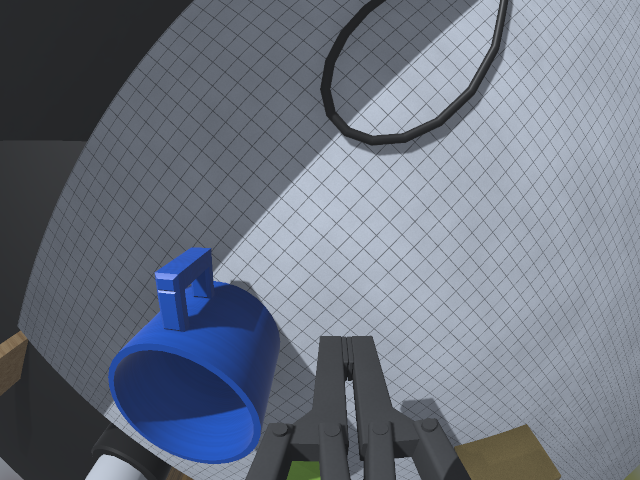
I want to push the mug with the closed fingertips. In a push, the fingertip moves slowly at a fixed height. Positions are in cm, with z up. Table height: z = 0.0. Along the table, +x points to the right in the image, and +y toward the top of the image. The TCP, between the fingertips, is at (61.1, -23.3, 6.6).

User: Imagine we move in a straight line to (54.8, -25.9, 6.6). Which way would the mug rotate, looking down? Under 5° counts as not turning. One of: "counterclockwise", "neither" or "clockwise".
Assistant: neither

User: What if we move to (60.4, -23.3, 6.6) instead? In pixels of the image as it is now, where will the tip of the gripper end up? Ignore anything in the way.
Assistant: (328, 346)
